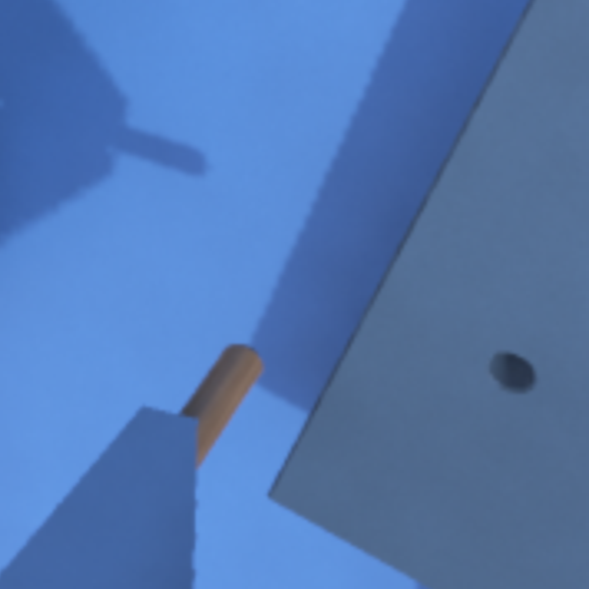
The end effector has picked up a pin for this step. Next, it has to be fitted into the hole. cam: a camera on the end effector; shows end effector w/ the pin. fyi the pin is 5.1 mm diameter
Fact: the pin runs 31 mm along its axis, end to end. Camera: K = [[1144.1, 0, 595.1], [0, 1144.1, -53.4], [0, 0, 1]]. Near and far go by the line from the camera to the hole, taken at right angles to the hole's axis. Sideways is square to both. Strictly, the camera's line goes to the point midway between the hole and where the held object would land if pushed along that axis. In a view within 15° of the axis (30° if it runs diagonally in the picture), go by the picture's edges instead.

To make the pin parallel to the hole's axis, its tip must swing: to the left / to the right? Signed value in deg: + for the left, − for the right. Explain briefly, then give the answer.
Tip at (246, 355)
10 mm back along its center line: (198, 425)
If it were straight, that would be at (199, 424)
The difference has a component of 0.1 px to the left
At about 9.12 px/mm, that's 0.1 / 9.12 = 0.0 mm
Its rear end leans asin(0.0 / 10) = 0° that way
So: 0

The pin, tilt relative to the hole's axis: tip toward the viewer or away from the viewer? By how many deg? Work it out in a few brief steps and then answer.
Tip at (246, 355)
10 mm back along its center line: (198, 425)
If it were straight, that would be at (199, 424)
The difference has a component of 1.7 px away from the viewer
At about 5.46 px/mm, that's 1.7 / 5.46 = 0.3 mm
Its rear end leans asin(0.3 / 10) = 2° that way, so its tip points toward the viewer
So: 2 deg toward
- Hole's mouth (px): (510, 373)
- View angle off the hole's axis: 50 deg
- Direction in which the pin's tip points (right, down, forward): [0.26, -0.46, 0.85]
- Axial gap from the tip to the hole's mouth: 8.5 mm
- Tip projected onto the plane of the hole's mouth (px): (281, 304)
